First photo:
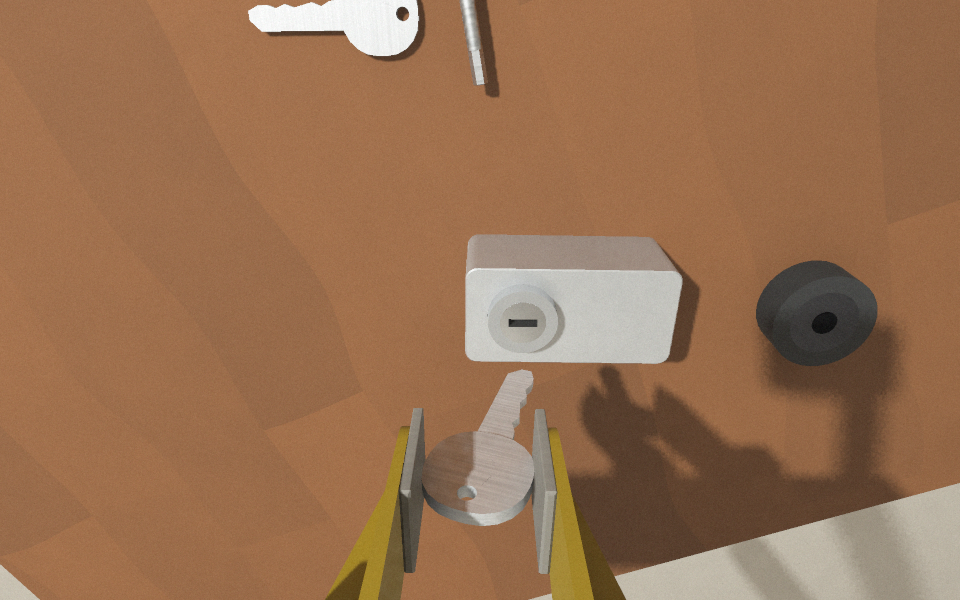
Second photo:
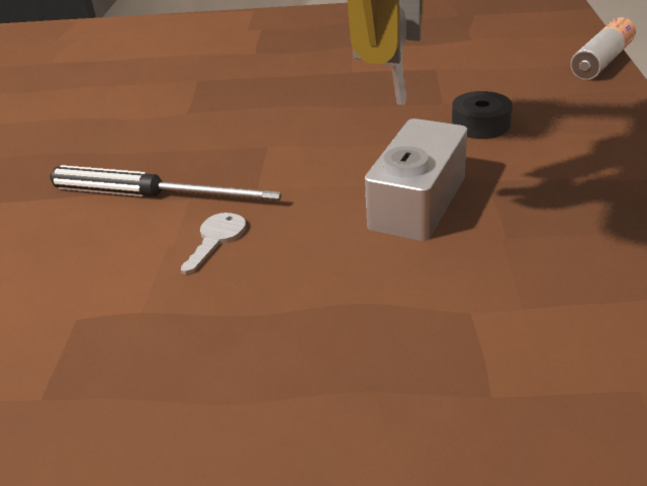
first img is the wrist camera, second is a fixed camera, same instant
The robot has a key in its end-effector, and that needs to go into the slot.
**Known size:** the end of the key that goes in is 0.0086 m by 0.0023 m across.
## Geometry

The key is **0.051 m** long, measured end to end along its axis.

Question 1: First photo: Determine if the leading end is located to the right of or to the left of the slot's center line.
Left
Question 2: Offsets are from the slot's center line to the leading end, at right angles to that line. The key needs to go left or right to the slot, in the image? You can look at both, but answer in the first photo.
Right
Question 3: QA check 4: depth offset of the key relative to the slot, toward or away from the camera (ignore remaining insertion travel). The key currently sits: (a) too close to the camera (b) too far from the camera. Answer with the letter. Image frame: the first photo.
a
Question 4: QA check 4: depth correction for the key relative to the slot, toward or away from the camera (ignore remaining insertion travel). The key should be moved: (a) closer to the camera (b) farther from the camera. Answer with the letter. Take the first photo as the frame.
b
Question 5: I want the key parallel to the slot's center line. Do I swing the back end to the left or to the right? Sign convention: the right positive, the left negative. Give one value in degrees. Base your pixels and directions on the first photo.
18.6
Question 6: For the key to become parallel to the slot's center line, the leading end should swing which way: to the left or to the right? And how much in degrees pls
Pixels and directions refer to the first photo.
18.6° left
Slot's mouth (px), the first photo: (523, 323)
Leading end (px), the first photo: (526, 373)
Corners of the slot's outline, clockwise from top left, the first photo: (508, 319), (537, 319), (537, 327), (508, 326)
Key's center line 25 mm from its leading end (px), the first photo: (498, 432)
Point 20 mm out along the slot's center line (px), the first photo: (527, 357)
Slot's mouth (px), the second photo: (405, 157)
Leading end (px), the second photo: (402, 102)
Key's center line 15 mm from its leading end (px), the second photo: (399, 79)
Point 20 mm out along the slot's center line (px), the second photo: (405, 121)
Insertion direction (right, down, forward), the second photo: [0.07, 0.80, 0.60]
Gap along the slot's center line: 29.9 mm
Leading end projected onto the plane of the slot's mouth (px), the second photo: (403, 157)
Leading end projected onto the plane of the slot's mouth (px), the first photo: (520, 320)
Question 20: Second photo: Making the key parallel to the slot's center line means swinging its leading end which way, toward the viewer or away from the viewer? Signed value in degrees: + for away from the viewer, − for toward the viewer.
-17.9
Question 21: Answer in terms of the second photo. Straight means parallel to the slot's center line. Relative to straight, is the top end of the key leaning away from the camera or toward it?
It leans 17.9 degrees toward the camera.
